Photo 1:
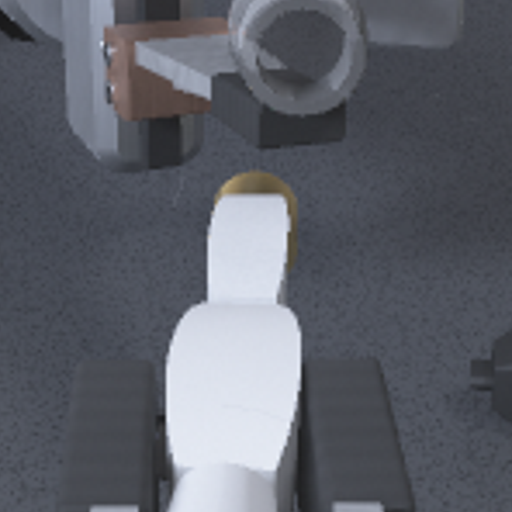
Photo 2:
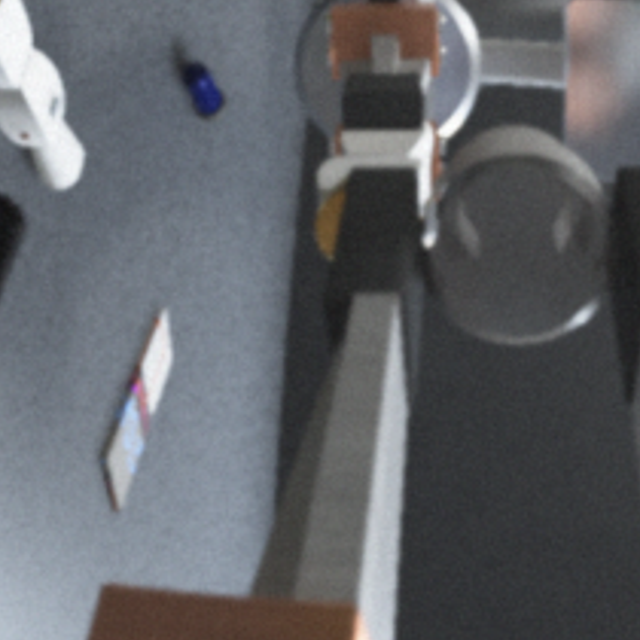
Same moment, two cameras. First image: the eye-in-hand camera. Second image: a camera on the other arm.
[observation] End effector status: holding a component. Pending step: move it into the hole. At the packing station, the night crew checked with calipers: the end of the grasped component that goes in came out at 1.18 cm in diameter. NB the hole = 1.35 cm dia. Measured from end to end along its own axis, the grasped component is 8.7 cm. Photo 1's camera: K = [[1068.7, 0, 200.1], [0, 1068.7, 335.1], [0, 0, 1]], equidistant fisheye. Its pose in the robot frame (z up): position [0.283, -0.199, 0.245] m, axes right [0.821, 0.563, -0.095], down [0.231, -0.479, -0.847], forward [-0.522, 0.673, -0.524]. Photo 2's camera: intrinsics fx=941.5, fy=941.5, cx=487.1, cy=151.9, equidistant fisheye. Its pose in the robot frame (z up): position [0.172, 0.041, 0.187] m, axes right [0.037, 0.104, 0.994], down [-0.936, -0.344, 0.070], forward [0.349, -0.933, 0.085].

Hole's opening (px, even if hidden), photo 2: (513, 195)
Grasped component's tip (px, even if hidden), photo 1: (256, 208)
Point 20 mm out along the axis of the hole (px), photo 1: (314, 92)

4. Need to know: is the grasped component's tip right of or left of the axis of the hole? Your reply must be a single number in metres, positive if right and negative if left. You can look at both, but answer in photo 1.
-0.010

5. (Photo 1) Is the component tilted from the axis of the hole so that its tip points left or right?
Right
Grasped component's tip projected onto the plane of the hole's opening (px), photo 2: (351, 243)
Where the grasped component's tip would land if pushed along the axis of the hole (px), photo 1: (255, 194)
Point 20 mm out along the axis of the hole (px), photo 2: (509, 159)
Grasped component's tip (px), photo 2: (357, 230)
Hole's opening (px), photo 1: (303, 56)

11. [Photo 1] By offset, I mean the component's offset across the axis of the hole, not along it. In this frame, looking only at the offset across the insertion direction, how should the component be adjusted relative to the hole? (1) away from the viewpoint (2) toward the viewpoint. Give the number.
2

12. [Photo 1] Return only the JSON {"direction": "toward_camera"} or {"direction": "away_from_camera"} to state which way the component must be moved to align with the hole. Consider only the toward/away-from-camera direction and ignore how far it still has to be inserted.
{"direction": "toward_camera"}
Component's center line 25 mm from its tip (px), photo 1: (248, 289)

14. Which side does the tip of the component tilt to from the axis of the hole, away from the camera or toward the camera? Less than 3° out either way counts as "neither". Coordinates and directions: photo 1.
neither

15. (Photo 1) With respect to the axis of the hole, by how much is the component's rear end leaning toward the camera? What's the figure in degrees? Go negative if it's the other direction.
-1
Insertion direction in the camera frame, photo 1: [0.03, -0.47, 0.88]
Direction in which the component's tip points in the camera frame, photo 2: [0.03, 0.16, -0.99]

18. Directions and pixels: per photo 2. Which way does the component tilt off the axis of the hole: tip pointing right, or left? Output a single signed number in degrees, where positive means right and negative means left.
1

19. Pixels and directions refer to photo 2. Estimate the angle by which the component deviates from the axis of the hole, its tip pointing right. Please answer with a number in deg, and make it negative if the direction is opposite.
1
